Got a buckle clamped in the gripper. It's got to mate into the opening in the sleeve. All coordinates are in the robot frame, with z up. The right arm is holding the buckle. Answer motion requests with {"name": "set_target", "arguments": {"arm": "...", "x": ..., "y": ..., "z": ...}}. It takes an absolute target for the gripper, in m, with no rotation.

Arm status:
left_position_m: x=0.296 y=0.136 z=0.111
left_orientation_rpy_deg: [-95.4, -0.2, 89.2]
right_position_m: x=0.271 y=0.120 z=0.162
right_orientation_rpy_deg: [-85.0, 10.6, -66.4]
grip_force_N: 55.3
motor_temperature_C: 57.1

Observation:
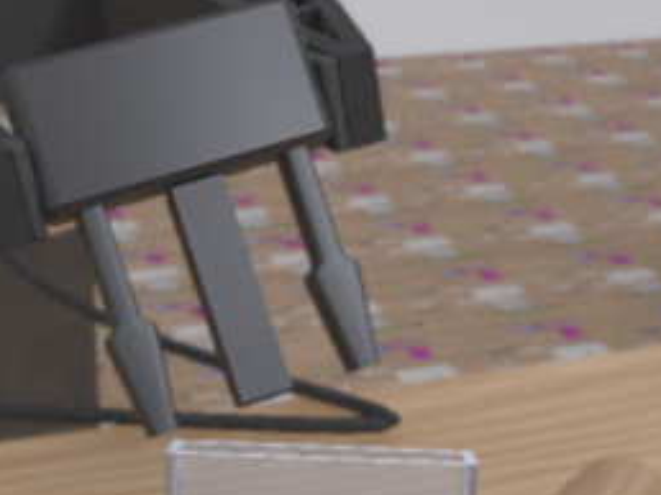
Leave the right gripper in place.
{"name": "set_target", "arguments": {"arm": "right", "x": 0.271, "y": 0.120, "z": 0.162}}
